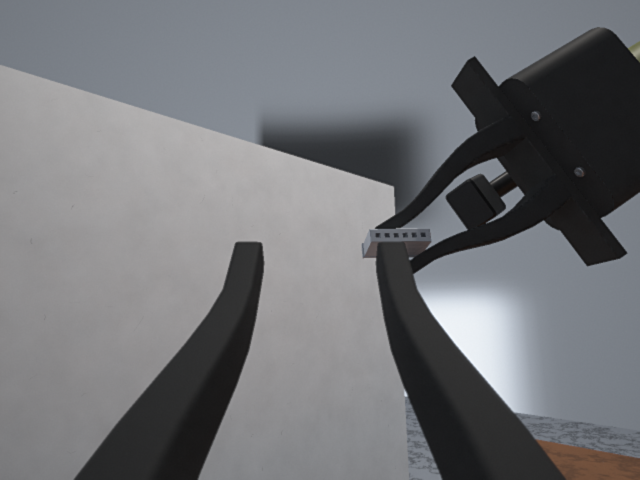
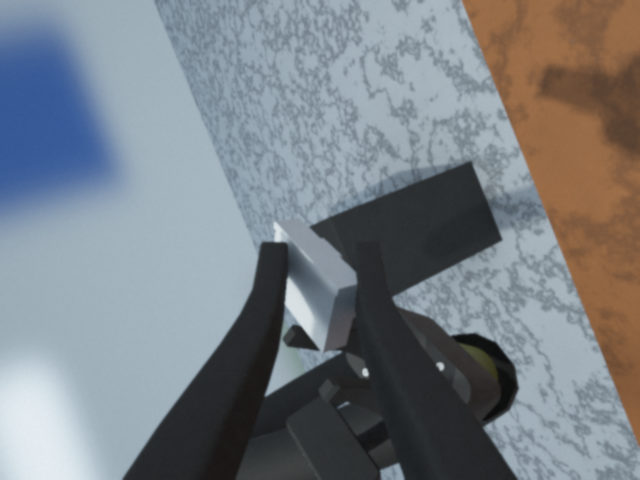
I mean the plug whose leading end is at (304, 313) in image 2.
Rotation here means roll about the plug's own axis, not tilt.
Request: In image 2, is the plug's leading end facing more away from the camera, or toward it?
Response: Away

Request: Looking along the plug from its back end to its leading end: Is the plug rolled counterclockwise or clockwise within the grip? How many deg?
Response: Counterclockwise, 31.7°

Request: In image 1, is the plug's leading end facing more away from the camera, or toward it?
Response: Toward
